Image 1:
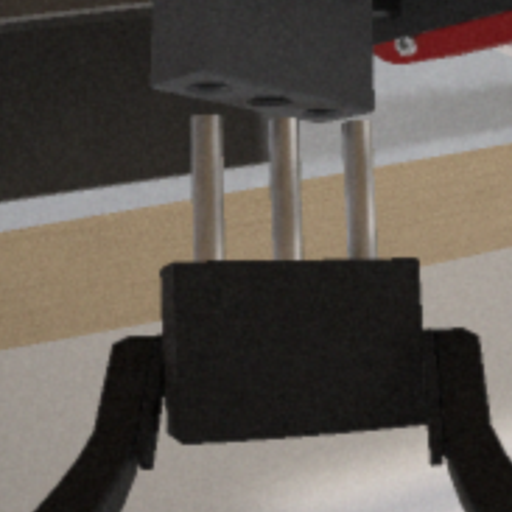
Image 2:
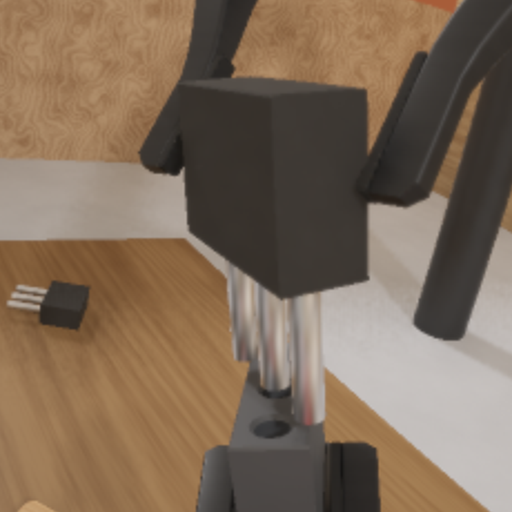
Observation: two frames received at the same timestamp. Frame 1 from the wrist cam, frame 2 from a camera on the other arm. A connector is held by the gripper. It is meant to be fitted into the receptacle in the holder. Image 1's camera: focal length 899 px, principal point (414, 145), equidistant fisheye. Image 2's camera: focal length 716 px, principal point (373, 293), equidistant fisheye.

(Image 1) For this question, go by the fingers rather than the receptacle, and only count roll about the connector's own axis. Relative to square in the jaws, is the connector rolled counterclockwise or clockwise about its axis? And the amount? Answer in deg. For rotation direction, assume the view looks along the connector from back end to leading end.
Clockwise, 22°

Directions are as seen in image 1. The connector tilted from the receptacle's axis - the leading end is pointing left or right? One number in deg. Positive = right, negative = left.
-1

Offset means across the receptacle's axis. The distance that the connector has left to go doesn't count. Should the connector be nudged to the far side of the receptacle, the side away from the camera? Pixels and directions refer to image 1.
No

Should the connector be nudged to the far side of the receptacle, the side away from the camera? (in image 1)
No

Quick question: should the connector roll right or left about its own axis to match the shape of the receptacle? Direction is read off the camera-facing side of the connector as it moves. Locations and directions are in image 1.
Right

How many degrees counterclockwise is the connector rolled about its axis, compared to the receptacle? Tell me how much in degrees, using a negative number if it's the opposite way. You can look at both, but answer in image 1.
30

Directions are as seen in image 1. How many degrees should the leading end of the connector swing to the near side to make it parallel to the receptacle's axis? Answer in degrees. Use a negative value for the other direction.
1

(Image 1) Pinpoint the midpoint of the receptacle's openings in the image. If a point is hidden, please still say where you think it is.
(269, 101)

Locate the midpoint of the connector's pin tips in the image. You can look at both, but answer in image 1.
(283, 120)

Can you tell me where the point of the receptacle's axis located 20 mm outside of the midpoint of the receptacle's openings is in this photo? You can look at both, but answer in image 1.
(270, 233)

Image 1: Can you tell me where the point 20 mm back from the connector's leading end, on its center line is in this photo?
(287, 250)

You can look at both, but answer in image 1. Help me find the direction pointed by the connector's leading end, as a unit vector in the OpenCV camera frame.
[-0.06, -0.98, 0.19]

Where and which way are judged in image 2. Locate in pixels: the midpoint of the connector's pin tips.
(275, 383)

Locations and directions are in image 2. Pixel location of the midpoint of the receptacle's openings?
(278, 388)

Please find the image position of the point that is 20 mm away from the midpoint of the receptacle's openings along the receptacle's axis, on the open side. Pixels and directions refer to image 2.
(268, 275)

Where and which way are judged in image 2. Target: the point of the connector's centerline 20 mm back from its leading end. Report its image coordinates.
(267, 266)

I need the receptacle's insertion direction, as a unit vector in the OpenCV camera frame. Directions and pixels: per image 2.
[0.03, 0.93, 0.36]

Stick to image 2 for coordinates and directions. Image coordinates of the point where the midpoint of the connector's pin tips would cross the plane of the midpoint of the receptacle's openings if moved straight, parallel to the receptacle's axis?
(276, 397)

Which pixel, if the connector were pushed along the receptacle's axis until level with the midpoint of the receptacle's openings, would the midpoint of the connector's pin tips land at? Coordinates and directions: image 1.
(283, 104)
